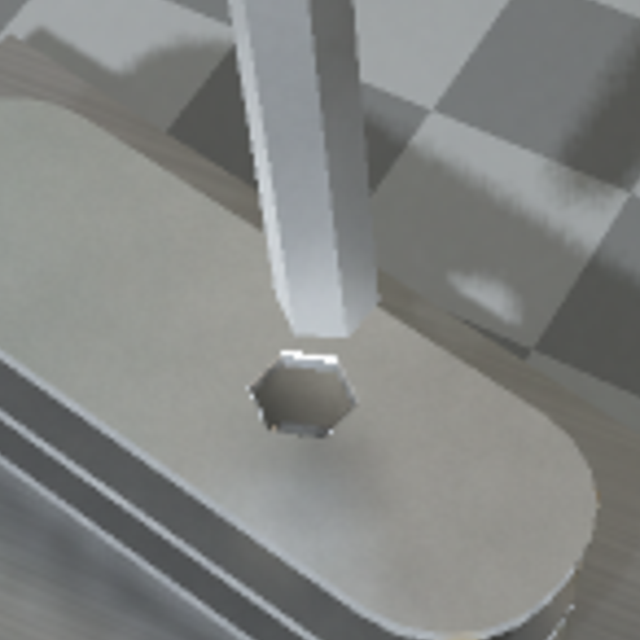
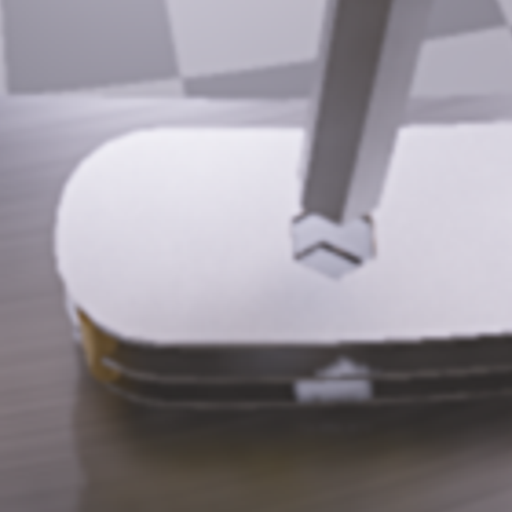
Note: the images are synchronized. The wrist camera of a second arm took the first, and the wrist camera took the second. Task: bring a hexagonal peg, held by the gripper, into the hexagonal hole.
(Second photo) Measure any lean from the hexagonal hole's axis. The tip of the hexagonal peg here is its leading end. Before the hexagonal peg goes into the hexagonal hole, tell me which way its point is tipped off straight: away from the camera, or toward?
Toward

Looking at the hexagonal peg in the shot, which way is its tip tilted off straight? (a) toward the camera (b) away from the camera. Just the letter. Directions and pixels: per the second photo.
a

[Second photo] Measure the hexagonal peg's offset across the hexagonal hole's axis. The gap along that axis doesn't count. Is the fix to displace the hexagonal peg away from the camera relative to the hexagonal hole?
Yes

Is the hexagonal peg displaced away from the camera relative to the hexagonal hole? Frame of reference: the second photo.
No
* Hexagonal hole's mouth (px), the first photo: [303, 394]
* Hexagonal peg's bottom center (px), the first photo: [327, 298]
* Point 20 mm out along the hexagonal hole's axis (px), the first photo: [309, 285]
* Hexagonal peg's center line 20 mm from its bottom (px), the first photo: [313, 185]
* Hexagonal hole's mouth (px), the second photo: [333, 237]
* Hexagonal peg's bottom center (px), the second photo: [337, 190]
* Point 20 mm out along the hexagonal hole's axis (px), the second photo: [348, 165]
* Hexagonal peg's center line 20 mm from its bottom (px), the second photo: [360, 85]
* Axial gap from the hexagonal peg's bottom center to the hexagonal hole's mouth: 17 mm
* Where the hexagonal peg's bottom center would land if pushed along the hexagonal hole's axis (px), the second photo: [325, 249]
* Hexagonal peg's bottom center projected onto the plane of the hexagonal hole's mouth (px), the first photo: [321, 390]
